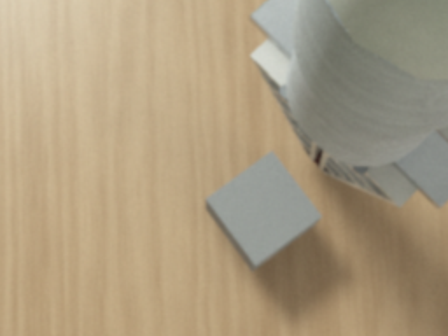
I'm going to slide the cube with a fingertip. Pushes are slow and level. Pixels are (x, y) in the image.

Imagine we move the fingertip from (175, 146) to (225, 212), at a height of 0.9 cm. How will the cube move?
It slides, and turns counterclockwise by about 20° (seen from above).
